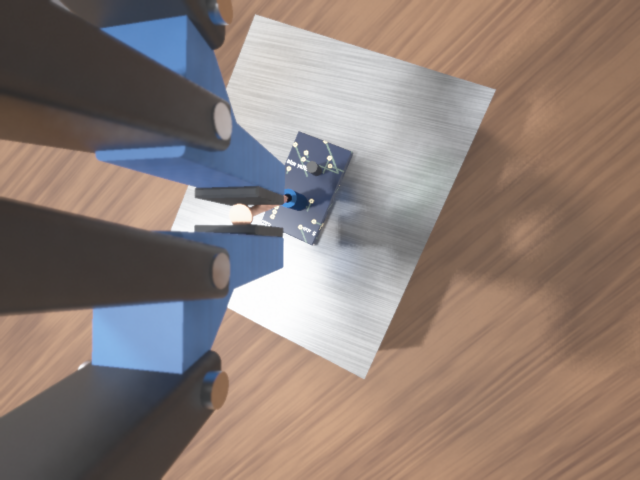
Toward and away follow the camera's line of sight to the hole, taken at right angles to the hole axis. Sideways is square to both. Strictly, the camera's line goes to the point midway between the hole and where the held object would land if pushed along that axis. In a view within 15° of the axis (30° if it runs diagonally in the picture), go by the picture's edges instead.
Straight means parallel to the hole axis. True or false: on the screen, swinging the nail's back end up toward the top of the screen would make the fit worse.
False
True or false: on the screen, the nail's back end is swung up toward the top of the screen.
False
